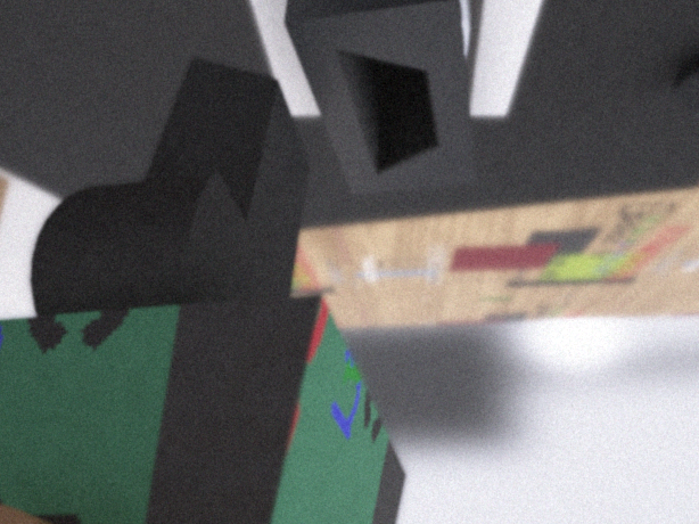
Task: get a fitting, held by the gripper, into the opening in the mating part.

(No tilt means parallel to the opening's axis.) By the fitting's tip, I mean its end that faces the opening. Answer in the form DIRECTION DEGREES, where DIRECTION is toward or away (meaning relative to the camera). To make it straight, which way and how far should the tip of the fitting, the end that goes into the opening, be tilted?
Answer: toward 8
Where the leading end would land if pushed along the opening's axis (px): (264, 111)
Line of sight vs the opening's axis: 49°
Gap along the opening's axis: 2.3 mm
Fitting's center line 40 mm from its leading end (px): (191, 434)
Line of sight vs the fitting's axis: 44°
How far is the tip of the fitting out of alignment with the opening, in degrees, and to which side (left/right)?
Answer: 2 degrees, right
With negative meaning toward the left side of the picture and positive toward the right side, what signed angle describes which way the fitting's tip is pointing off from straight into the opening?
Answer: +2°
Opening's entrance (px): (396, 116)
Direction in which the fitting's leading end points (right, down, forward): [0.01, -0.75, 0.66]
